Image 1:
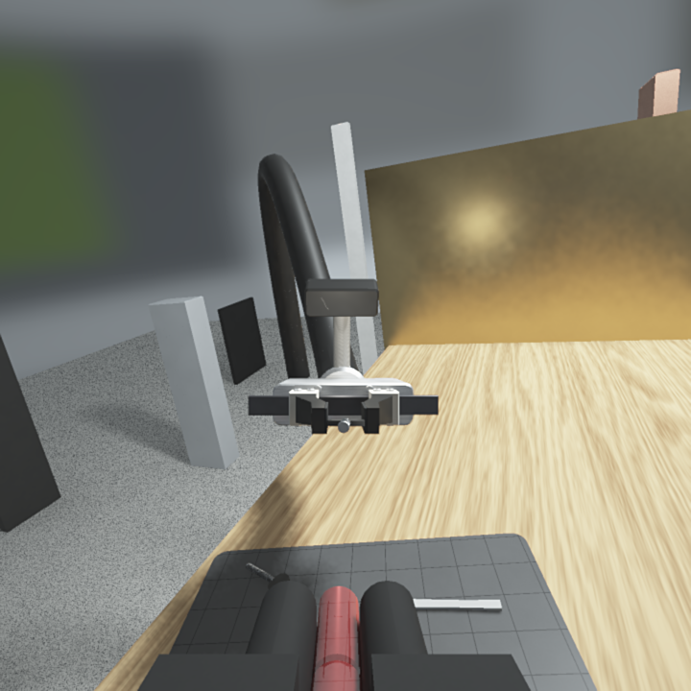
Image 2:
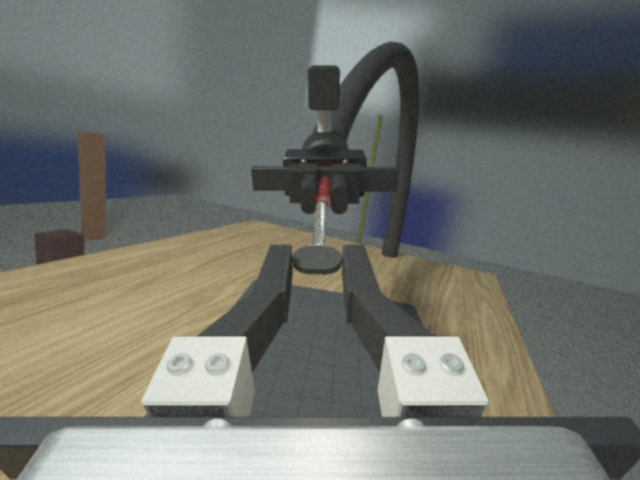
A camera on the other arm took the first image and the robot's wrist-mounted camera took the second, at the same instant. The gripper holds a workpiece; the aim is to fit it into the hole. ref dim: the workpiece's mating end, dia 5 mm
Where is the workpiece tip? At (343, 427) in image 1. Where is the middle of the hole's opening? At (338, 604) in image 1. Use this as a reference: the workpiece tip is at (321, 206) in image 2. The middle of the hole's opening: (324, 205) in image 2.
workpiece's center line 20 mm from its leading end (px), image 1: (344, 424)
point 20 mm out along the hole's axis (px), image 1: (339, 562)
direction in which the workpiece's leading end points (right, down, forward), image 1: [-0.03, -0.13, -0.99]
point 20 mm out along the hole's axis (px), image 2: (323, 218)
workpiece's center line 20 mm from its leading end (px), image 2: (319, 232)
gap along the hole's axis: 69 mm
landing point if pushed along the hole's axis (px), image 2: (323, 162)
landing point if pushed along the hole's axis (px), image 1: (342, 481)

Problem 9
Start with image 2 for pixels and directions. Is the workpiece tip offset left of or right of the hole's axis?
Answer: left

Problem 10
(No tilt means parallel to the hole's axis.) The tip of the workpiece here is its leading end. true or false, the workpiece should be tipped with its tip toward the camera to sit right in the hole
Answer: false

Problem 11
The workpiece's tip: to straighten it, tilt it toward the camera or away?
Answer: Away, by 8°.

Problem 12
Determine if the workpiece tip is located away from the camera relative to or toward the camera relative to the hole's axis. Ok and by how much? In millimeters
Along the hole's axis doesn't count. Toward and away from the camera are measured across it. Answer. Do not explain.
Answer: 30 mm toward

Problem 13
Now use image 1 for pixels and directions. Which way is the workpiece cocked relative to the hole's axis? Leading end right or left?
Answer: left

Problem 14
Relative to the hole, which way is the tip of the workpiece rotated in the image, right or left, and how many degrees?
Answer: Left, 2 degrees

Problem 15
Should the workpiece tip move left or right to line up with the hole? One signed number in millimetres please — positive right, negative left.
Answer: 0
